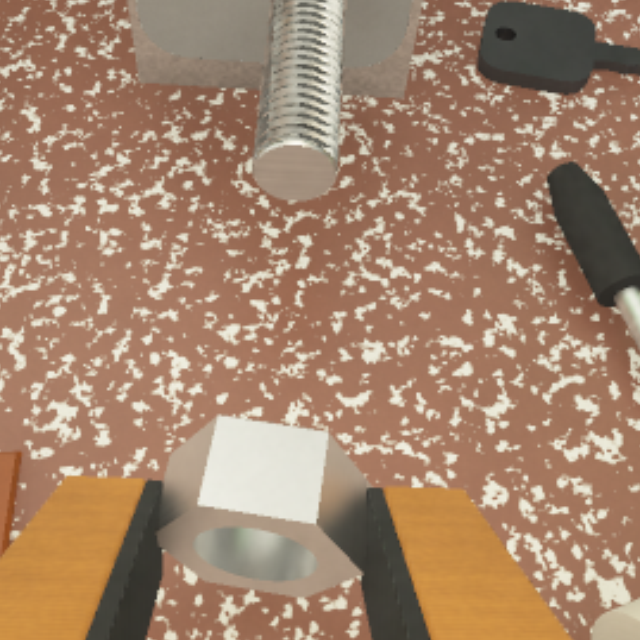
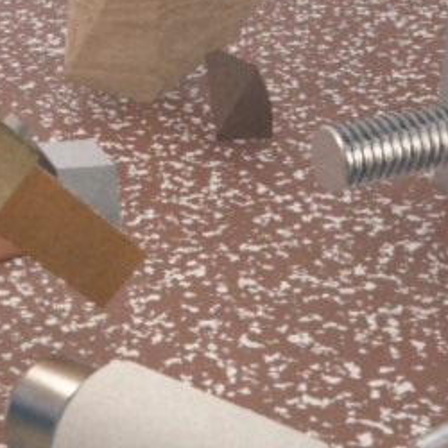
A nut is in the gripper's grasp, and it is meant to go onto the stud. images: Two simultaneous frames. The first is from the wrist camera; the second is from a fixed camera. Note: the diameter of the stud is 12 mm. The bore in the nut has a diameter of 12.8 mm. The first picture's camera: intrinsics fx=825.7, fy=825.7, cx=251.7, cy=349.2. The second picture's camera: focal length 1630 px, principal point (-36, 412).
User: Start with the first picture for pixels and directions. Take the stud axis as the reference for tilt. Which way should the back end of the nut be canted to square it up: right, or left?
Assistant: It should be canted right.
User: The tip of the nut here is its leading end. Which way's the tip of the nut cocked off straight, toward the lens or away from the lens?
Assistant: Away
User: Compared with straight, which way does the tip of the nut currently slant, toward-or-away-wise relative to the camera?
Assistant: Away from the camera
